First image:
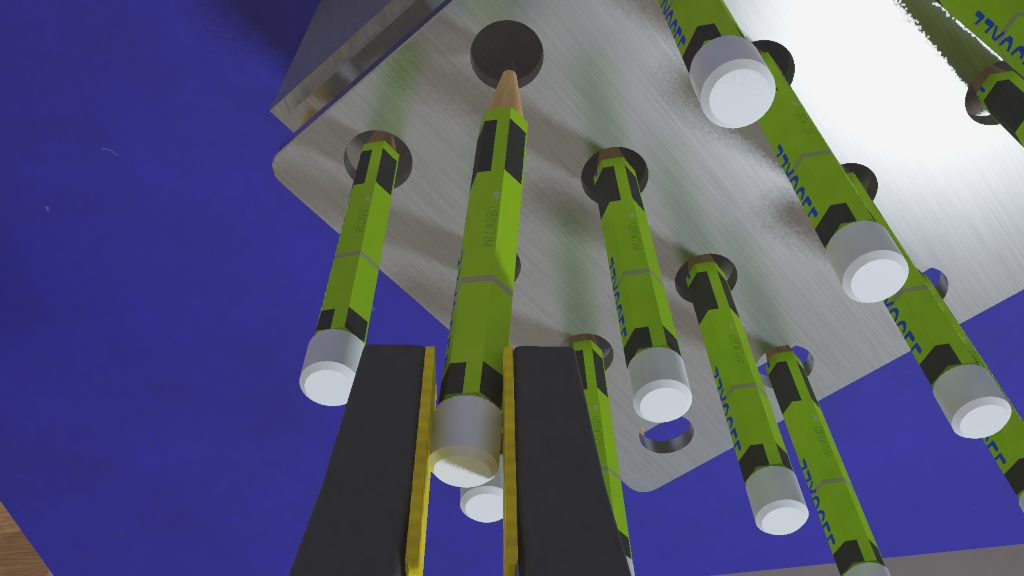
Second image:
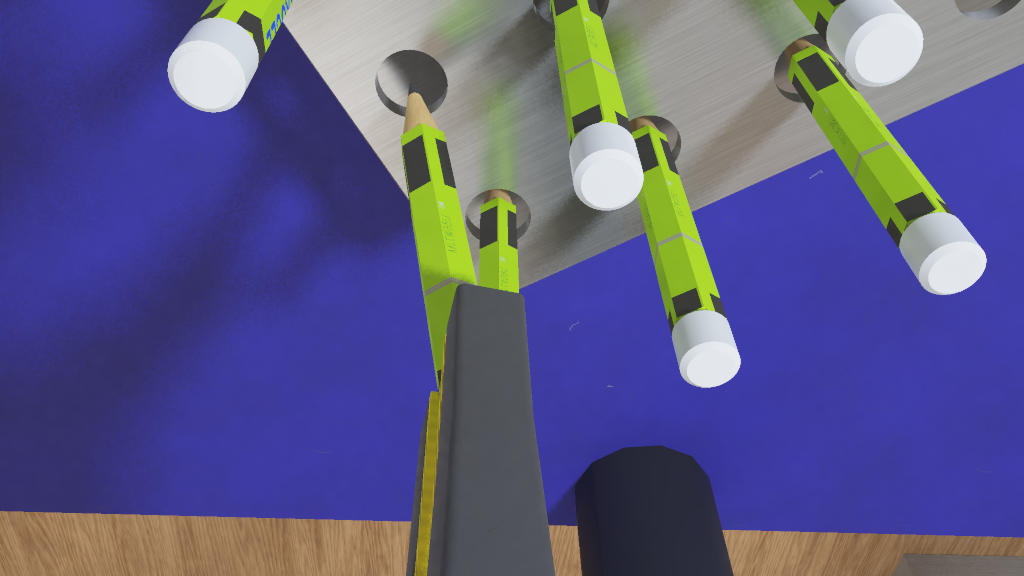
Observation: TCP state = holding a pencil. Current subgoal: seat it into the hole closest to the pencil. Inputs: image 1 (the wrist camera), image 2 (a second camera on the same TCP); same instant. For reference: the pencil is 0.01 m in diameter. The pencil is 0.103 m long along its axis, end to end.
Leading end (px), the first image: [511, 60]
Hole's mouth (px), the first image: [506, 56]
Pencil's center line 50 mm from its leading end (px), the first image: [492, 214]
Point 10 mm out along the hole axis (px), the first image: [507, 74]
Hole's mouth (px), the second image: [411, 84]
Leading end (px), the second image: [412, 84]
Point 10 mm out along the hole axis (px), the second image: [408, 103]
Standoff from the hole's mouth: 2.1 mm
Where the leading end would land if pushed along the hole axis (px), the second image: [412, 80]
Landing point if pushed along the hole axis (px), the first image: [511, 56]
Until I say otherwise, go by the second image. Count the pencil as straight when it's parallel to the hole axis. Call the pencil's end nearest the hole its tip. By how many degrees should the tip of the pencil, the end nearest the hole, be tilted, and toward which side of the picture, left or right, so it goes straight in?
10° to the right
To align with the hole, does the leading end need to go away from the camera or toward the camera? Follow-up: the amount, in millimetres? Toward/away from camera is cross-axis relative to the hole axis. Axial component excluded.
Away, 0.9 mm
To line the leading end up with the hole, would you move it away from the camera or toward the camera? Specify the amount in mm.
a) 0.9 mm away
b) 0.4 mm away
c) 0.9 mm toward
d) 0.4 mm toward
a
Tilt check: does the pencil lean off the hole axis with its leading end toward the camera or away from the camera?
Toward
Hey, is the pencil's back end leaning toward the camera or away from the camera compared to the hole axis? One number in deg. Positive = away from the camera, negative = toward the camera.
4
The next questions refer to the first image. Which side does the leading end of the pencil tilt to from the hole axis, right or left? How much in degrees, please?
Right, 5 deg
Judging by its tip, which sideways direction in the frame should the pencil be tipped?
Left
